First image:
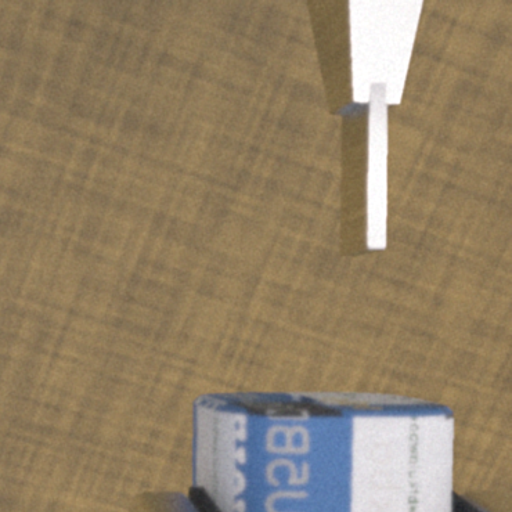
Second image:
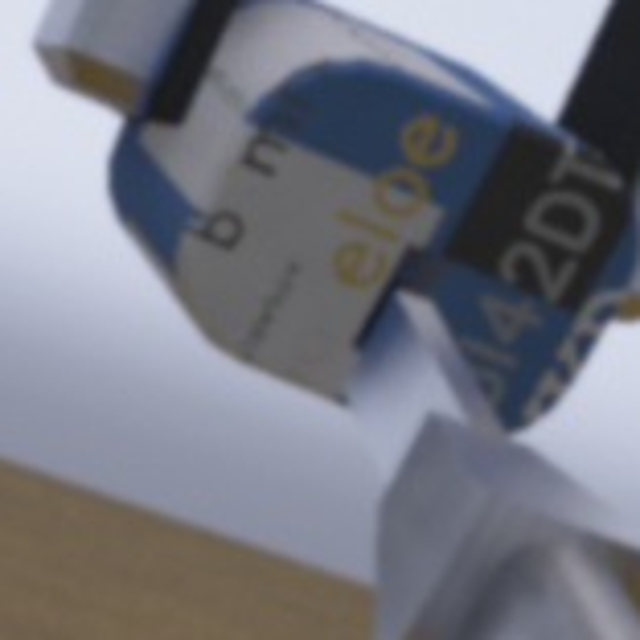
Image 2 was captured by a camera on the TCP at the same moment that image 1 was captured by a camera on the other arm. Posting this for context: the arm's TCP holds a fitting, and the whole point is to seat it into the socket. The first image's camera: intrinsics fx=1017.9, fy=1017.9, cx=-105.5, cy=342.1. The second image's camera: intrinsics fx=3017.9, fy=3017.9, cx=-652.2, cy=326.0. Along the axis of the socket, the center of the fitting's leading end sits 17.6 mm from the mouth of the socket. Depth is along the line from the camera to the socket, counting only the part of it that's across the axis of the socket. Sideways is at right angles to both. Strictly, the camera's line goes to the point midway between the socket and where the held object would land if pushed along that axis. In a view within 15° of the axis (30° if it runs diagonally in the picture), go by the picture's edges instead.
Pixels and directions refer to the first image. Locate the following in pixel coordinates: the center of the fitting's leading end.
[361, 252]

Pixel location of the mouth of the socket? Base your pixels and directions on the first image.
[301, 398]

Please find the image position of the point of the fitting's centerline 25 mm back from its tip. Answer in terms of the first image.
[364, 48]

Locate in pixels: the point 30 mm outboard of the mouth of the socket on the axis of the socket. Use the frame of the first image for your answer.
[305, 149]

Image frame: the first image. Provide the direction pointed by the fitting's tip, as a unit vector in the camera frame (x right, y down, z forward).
[-0.03, 1.00, -0.05]

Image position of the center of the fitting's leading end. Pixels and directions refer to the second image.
[385, 345]

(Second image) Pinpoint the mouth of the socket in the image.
[399, 304]

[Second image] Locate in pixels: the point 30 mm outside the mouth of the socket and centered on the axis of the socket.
[563, 473]

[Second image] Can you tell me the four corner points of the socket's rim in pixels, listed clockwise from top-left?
[408, 241], [451, 260], [391, 366], [348, 348]

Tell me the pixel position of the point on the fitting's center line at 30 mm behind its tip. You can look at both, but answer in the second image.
[510, 588]

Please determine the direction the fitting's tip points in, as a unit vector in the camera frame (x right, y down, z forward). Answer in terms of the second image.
[0.12, -0.38, 0.92]

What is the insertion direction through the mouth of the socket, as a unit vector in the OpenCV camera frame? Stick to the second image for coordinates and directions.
[0.04, -0.30, 0.95]

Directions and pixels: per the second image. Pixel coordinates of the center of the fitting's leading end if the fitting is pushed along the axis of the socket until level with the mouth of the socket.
[304, 257]

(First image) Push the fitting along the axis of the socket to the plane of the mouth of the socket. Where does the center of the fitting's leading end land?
[358, 398]

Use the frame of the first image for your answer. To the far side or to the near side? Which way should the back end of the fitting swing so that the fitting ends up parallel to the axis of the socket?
Near side

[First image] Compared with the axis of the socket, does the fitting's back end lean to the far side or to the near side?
Far side

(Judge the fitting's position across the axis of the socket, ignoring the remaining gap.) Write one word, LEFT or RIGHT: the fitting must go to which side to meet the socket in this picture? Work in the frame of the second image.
RIGHT

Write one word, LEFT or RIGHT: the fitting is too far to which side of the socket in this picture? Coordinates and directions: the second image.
LEFT
